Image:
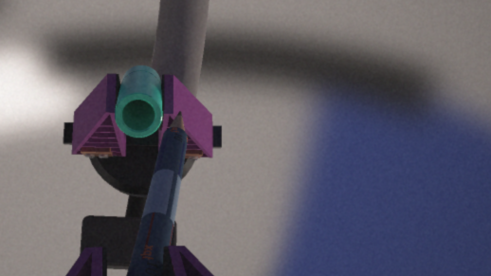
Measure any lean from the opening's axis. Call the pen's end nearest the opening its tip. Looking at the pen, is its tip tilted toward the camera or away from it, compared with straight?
toward
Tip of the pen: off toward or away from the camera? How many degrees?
Toward, 6°
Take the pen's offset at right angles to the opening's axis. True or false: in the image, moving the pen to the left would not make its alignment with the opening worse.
True
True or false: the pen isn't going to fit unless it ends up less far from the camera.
False
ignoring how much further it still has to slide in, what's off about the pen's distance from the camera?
it's too close
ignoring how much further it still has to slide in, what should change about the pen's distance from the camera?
make it farther
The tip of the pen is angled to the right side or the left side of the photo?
It is angled to the right side.
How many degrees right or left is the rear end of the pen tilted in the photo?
8° left.
